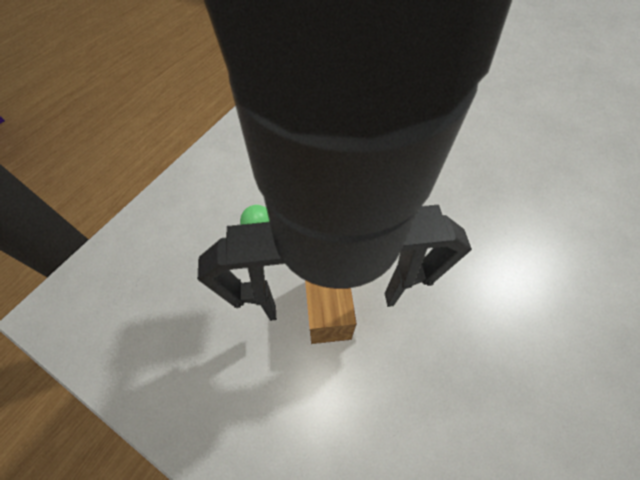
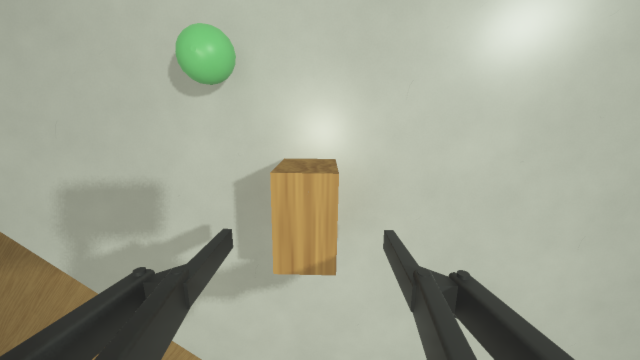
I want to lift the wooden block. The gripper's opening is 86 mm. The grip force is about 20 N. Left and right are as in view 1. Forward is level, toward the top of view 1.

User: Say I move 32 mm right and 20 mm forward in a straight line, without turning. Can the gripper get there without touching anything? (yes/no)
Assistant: no
